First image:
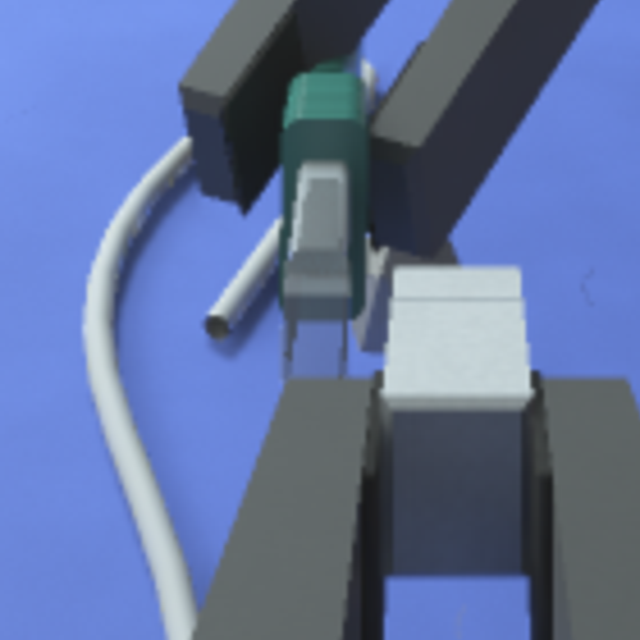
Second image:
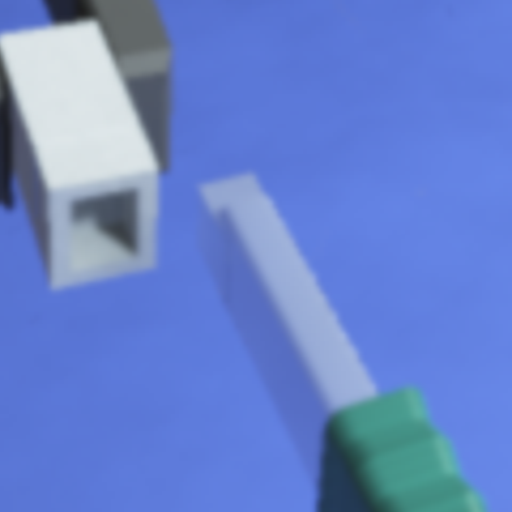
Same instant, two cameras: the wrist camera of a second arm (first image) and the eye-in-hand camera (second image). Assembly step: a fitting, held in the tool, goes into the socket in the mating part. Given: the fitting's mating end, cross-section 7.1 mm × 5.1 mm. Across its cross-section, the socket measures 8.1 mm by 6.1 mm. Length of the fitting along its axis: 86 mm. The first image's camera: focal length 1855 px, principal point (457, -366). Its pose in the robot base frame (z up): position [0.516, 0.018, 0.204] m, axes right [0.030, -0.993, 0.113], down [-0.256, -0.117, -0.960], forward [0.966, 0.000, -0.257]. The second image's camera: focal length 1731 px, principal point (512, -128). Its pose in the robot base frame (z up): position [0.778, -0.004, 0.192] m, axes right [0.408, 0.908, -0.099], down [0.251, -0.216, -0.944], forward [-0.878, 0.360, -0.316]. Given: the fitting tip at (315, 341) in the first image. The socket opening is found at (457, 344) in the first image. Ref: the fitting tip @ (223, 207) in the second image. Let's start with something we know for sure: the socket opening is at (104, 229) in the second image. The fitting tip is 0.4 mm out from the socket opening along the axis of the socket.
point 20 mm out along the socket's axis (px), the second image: (164, 392)
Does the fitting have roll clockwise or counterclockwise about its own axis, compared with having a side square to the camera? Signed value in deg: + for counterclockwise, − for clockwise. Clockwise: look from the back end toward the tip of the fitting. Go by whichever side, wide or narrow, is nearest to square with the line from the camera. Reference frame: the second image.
-22
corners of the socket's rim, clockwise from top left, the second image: (69, 200), (138, 187), (137, 257), (70, 271)
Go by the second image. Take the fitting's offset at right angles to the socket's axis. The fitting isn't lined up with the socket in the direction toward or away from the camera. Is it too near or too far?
Too far
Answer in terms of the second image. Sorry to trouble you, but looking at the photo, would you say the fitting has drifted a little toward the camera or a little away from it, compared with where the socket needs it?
away
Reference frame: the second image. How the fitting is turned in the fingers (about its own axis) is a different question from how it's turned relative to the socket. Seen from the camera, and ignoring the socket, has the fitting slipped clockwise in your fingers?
Yes
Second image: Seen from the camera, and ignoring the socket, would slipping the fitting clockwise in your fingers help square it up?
No
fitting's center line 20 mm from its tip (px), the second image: (306, 365)
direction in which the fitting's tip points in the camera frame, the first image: [0.05, -0.03, -1.00]
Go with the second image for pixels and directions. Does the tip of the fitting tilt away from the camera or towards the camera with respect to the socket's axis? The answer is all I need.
towards
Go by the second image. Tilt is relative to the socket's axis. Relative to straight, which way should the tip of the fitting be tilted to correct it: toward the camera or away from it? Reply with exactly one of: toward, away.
away
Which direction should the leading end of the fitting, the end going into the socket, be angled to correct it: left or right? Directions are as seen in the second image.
right
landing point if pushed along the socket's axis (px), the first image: (315, 343)
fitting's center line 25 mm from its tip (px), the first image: (322, 243)
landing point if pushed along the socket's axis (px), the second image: (221, 205)
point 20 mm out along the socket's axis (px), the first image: (457, 255)
